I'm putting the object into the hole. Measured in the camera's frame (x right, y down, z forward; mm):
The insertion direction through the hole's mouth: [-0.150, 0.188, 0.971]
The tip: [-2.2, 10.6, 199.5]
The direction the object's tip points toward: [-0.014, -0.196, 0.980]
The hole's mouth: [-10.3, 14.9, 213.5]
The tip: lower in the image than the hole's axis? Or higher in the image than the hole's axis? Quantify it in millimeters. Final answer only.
2 mm higher
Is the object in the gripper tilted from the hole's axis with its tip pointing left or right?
Right
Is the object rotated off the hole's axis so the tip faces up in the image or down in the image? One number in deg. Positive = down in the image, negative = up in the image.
-22
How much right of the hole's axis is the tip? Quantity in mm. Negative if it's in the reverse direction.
6
